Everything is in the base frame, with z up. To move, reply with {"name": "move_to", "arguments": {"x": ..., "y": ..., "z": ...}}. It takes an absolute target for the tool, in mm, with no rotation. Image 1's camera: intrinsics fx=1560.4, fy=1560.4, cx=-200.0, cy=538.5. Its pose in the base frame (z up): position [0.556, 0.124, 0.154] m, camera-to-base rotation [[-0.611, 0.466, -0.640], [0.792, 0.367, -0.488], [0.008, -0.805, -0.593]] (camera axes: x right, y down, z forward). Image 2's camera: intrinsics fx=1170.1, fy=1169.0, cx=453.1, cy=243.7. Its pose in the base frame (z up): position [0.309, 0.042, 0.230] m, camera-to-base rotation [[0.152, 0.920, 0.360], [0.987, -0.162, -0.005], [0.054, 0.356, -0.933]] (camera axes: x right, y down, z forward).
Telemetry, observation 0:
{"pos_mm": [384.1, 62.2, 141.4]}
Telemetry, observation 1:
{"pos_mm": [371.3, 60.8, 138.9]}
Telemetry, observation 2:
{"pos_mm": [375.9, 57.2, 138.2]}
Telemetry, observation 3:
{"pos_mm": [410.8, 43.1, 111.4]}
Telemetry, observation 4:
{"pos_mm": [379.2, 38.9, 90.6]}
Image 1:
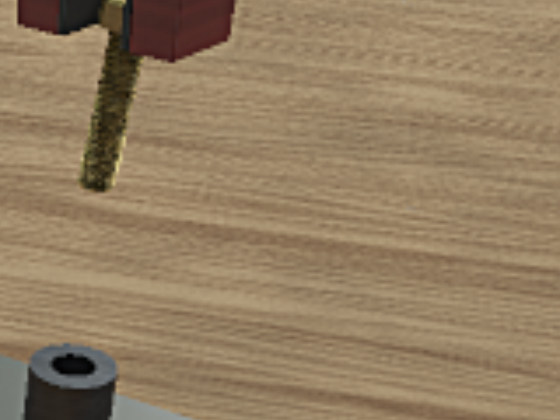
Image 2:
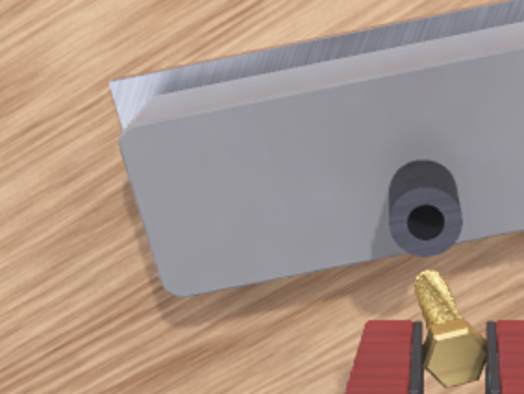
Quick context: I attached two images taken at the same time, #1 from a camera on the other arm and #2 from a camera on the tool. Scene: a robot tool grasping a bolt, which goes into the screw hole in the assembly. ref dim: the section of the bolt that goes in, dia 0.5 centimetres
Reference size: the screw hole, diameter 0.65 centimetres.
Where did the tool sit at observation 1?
[371.3, 60.8, 138.9]

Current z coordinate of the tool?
90.6

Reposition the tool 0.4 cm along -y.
{"name": "move_to", "arguments": {"x": 379.2, "y": 34.9, "z": 90.6}}

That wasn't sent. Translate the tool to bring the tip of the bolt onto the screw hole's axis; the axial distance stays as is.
{"name": "move_to", "arguments": {"x": 379.3, "y": 39.1, "z": 90.6}}
